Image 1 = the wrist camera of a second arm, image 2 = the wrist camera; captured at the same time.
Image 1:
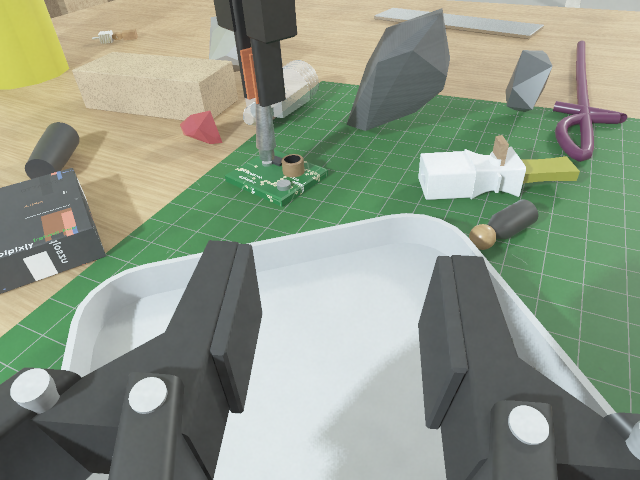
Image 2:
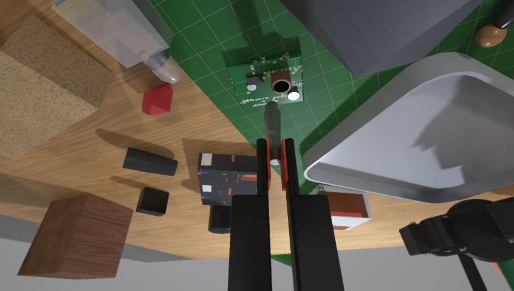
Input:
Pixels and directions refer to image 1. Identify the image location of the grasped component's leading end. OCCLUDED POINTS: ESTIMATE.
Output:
(267, 158)
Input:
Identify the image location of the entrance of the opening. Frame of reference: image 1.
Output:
(292, 159)
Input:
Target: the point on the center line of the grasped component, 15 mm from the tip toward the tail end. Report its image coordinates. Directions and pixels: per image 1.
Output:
(265, 130)
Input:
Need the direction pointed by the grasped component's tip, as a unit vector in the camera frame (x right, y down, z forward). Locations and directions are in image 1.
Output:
[0.00, 0.81, 0.59]
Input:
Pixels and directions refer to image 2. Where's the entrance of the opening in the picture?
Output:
(281, 86)
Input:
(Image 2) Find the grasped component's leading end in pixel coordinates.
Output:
(271, 105)
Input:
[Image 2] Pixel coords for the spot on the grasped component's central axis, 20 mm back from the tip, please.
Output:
(273, 130)
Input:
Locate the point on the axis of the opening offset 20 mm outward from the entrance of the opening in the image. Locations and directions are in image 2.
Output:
(283, 113)
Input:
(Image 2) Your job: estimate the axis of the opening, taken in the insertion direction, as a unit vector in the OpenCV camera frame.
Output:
[0.00, -0.84, 0.54]
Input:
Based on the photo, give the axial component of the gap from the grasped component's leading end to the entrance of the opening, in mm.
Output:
3.2
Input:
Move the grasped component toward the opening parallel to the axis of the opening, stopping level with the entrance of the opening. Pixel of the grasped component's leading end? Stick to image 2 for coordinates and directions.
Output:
(271, 101)
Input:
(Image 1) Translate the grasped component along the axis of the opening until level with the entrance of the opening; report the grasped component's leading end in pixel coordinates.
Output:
(267, 163)
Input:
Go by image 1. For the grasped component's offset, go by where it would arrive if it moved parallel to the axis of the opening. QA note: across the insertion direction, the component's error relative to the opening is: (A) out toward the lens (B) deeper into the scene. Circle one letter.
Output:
A
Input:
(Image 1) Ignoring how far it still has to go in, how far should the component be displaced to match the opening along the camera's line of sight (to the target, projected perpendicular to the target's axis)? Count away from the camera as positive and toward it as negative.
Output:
+2.0 mm
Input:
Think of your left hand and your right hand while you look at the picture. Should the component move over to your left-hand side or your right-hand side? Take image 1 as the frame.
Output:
It should move over to the right-hand side.
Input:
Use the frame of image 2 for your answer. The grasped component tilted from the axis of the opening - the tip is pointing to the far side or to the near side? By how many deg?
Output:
3.8° to the far side
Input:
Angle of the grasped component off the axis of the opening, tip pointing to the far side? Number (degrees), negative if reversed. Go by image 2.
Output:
3.8
